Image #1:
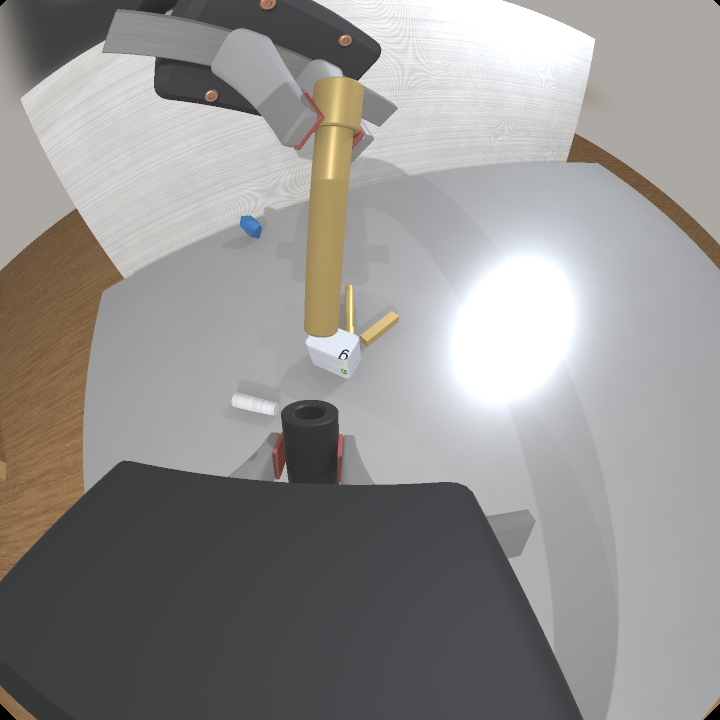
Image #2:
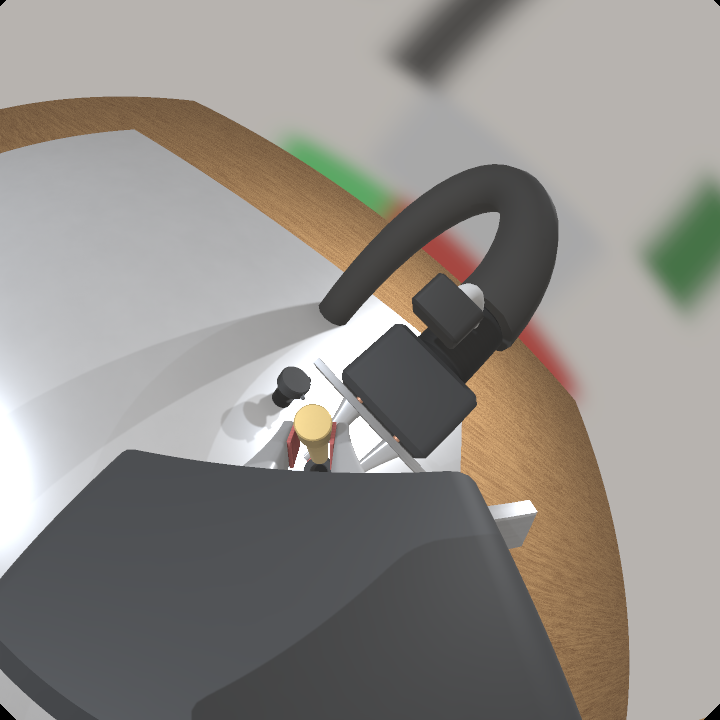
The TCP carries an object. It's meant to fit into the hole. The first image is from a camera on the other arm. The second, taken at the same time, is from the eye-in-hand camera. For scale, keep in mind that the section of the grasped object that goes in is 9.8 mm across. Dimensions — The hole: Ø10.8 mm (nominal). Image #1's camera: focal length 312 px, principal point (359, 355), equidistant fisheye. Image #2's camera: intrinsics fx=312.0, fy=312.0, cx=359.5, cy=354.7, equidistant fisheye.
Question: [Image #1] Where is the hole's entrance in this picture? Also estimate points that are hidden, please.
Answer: (309, 411)

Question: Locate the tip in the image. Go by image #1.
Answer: (321, 332)

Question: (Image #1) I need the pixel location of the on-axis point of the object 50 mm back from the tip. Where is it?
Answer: (332, 153)

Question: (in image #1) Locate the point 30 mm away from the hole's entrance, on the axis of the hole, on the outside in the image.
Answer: (306, 327)

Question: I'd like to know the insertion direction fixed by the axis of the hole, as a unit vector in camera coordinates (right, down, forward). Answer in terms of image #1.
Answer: [-0.02, 0.96, 0.29]

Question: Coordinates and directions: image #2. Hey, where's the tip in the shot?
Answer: (319, 455)

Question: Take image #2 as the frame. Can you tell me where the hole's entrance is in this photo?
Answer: (318, 472)

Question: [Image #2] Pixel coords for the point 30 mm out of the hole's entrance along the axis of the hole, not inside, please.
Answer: (312, 474)

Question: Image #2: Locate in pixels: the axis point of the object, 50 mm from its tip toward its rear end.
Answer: (315, 435)

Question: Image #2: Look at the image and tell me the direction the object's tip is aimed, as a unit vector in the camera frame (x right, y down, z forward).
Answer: [-0.09, 0.46, 0.88]

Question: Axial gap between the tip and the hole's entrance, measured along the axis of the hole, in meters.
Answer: 0.031 m

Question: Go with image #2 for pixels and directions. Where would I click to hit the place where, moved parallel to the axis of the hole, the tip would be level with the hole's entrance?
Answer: (324, 456)

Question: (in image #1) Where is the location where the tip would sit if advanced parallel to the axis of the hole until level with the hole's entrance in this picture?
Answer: (323, 425)

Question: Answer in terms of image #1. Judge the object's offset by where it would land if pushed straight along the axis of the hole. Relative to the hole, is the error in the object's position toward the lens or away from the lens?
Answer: Toward the lens

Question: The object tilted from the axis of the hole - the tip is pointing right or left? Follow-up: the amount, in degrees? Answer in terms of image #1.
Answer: left, 2°

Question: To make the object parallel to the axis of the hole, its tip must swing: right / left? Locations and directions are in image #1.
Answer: right

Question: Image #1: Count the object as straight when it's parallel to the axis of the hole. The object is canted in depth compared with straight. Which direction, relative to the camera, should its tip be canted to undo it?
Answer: Toward the camera

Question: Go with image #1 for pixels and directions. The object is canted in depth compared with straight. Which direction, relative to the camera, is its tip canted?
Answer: Away from the camera

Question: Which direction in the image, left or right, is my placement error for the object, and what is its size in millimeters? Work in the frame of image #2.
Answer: Right, 3 mm

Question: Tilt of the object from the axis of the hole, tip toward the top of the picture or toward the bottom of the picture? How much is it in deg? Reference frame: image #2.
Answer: down, 9°
